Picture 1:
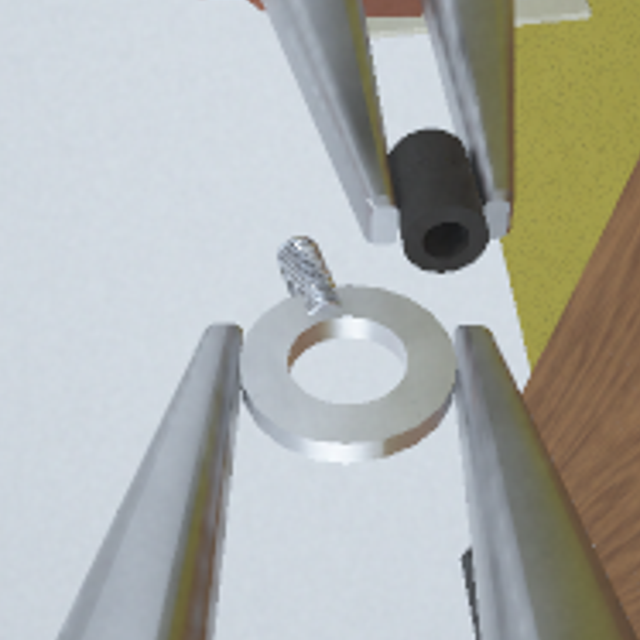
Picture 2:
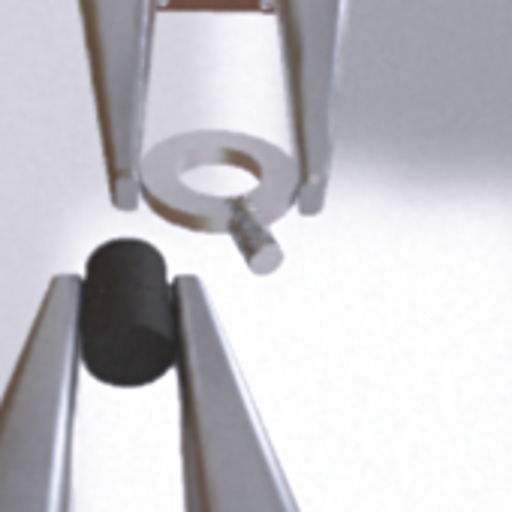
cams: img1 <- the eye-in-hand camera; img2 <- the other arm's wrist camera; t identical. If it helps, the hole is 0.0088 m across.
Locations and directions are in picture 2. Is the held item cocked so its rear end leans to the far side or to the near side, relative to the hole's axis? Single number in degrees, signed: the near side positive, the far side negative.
2

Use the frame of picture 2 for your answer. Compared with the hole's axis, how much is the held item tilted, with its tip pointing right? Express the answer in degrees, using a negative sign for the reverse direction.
13

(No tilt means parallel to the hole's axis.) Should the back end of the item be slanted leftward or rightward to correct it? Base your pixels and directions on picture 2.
It should be slanted rightward.
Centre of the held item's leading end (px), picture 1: x=296, y=252
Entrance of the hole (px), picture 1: x=446, y=240
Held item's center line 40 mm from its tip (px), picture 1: x=369, y=418
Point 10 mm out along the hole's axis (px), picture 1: x=455, y=278
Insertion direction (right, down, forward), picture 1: [-0.10, -0.58, 0.81]
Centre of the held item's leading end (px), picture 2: x=267, y=262
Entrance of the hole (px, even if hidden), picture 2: x=126, y=269
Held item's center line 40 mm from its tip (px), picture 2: x=203, y=153
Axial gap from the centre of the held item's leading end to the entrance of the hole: 1 mm
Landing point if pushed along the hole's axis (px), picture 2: x=268, y=266
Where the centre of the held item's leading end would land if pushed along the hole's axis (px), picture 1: x=296, y=248
